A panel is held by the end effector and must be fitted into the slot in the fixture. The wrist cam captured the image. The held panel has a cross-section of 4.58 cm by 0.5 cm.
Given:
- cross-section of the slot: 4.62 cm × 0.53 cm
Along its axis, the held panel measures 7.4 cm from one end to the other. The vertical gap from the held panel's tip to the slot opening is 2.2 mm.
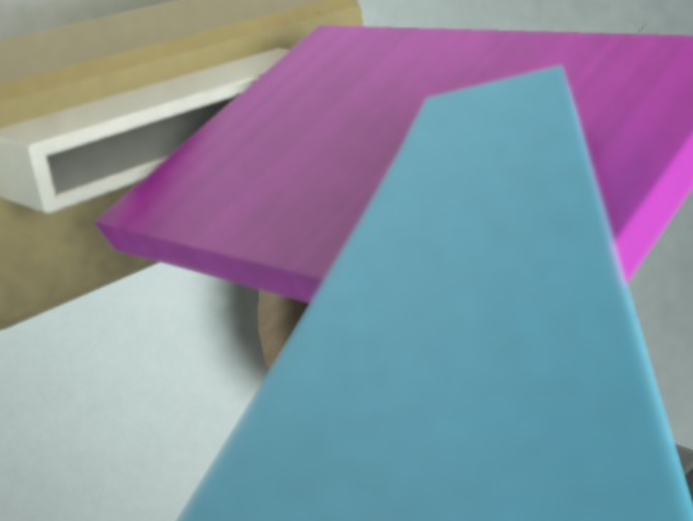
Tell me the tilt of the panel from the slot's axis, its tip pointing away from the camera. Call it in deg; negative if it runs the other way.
1

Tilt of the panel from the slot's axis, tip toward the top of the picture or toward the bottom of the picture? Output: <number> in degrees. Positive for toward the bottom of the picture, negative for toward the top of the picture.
3

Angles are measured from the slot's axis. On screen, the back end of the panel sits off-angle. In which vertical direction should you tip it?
Down

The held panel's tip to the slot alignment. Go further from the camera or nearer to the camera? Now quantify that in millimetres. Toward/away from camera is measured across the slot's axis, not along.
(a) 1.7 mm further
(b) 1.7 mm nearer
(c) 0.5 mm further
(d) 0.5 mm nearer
b

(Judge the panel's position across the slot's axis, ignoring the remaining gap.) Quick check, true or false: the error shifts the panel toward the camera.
False

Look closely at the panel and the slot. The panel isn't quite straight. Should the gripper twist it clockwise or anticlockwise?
clockwise

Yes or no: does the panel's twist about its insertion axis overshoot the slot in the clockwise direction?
No

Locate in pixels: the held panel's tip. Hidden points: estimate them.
[223, 128]

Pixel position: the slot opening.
[204, 125]

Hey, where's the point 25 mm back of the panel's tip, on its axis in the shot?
[342, 144]

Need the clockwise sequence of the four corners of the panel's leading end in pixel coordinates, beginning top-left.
[92, 221], [317, 24], [331, 51], [113, 249]

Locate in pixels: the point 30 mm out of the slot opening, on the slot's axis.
[348, 155]

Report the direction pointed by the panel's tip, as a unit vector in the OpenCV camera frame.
[-0.78, -0.12, 0.61]

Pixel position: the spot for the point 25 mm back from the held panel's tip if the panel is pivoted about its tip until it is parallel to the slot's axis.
[343, 153]

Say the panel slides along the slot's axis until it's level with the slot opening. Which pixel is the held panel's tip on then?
[214, 126]
